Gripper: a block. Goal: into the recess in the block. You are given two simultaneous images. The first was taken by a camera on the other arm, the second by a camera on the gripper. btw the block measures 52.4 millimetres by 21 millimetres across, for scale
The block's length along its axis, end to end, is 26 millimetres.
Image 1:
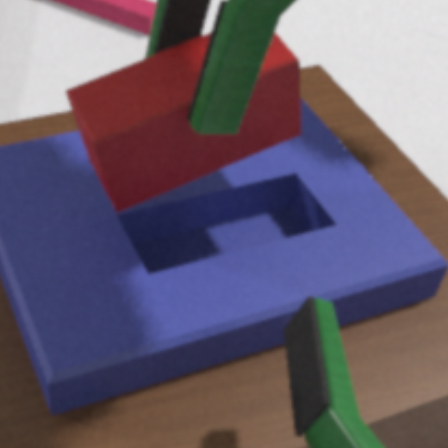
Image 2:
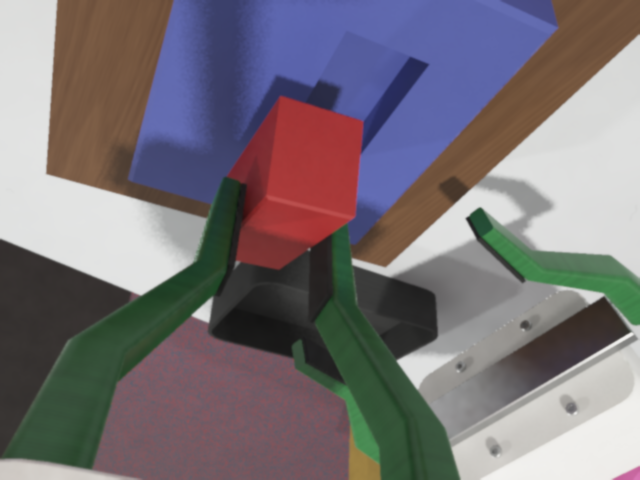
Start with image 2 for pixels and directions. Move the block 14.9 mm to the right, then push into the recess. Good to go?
Not yet. Tilt the block's rear end 14° nearer to the camera, pivoting on its leading end. Then make that move, and slide it straight in.

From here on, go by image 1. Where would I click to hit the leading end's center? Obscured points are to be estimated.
[194, 149]

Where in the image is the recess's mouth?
[227, 219]

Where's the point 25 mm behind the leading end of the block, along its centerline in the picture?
[180, 75]

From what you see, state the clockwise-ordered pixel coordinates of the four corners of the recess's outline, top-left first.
[116, 214], [296, 172], [337, 224], [148, 274]

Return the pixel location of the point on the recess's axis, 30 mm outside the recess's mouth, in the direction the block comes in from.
[240, 127]

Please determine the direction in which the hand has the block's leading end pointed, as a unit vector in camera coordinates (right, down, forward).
[0.13, 0.55, 0.83]

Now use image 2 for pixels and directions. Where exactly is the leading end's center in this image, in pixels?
[286, 151]

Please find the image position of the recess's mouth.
[342, 118]

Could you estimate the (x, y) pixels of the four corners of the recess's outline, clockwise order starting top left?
[346, 30], [429, 64], [338, 183], [271, 162]

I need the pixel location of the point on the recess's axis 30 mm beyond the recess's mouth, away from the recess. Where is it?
[338, 202]

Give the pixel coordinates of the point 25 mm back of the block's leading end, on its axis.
[274, 237]

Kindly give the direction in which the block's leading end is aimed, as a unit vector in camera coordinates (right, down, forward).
[0.10, -0.94, 0.32]

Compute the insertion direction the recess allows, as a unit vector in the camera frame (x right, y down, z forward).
[0.05, -0.84, 0.54]

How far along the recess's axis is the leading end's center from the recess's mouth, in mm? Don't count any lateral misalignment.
14.4 mm

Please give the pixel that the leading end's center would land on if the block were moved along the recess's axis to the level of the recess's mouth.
[290, 113]

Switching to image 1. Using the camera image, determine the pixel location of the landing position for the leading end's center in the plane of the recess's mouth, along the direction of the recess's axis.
[191, 191]
